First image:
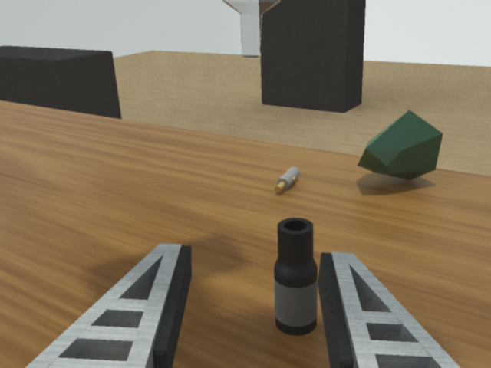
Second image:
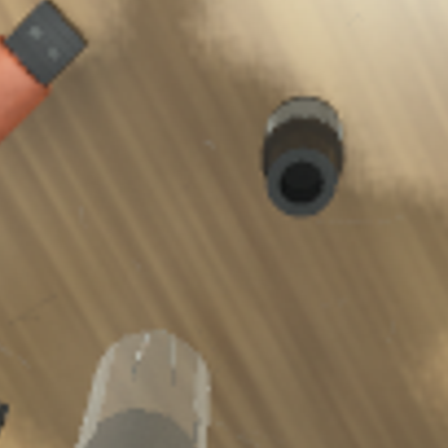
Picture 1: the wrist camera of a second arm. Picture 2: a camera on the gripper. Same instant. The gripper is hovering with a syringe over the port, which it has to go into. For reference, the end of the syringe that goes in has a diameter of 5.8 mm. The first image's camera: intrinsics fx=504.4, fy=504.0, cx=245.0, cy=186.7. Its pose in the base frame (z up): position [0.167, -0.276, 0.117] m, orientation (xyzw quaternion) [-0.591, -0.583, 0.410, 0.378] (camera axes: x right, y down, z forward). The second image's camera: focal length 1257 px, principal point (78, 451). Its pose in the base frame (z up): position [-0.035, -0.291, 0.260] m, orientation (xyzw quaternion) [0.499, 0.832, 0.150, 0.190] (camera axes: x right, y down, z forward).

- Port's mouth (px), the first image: (295, 225)
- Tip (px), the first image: (250, 56)
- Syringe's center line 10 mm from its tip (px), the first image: (251, 17)
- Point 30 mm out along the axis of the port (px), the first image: (294, 140)
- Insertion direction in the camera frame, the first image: [0.04, 0.92, 0.38]
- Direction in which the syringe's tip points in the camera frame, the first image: [-0.01, 0.93, 0.37]
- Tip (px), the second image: (158, 344)
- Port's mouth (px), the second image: (301, 183)
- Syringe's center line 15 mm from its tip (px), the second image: (151, 389)
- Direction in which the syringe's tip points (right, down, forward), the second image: [0.12, -0.45, 0.89]
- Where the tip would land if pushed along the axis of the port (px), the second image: (194, 226)
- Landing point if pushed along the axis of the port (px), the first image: (258, 249)
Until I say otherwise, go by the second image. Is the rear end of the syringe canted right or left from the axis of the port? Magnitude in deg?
3 degrees right
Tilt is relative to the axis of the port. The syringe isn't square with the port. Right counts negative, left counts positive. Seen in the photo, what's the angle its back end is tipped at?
-3°
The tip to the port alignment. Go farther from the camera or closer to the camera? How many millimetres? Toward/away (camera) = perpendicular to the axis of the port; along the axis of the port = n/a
10.6 mm closer
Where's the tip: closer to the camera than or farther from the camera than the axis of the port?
Farther
